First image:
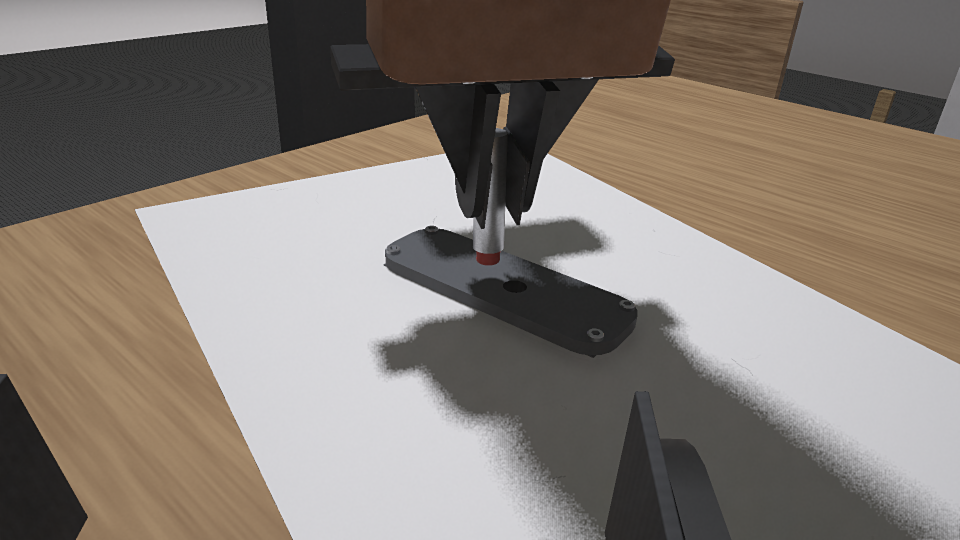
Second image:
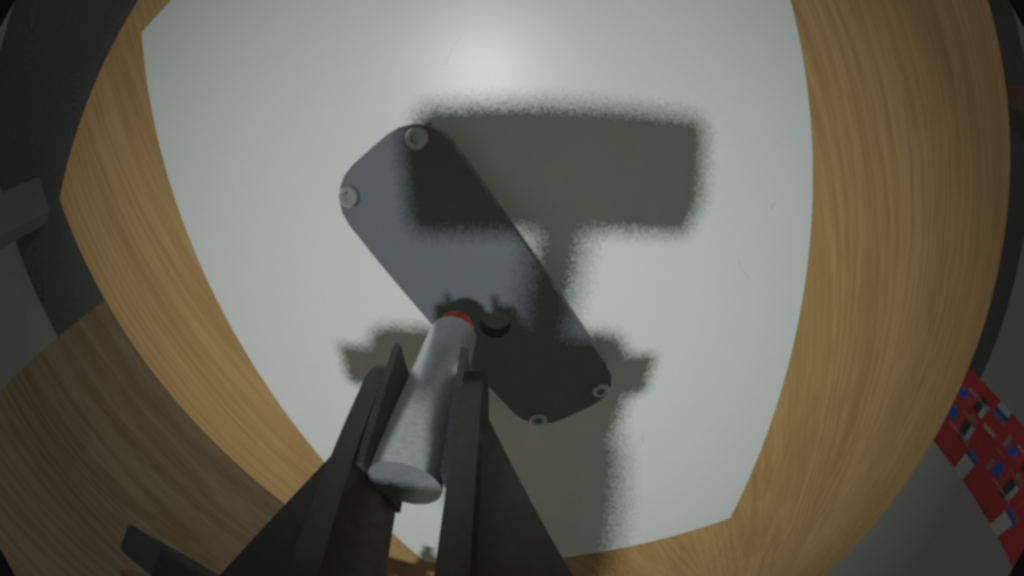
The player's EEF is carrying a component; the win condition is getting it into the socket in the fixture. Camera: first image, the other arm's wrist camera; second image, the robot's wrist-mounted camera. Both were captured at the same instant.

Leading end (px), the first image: [488, 260]
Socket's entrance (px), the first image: [514, 286]
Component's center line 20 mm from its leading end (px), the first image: [489, 207]
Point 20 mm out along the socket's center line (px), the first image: [518, 235]
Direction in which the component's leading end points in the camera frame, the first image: [-0.01, 0.88, 0.47]
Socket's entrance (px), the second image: [494, 325]
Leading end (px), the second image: [456, 325]
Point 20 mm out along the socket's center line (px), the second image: [489, 372]
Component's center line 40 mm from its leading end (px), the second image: [413, 455]
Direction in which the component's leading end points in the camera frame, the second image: [0.04, -0.41, 0.91]
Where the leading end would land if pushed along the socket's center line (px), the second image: [461, 307]
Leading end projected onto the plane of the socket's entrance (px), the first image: [486, 282]
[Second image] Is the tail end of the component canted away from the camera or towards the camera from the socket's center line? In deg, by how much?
Towards, 2 deg
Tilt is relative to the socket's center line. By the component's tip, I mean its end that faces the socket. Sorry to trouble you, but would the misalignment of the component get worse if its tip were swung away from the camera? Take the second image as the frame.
Yes
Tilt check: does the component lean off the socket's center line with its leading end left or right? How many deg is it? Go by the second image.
Right, 1 deg
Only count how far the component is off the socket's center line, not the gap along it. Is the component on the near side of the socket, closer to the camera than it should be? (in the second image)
Yes
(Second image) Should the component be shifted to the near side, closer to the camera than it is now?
No
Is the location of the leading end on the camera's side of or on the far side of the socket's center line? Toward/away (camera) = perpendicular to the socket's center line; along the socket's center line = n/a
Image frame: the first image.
Far side
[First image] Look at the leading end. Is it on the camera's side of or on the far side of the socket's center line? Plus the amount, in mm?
Far side, 1.6 mm
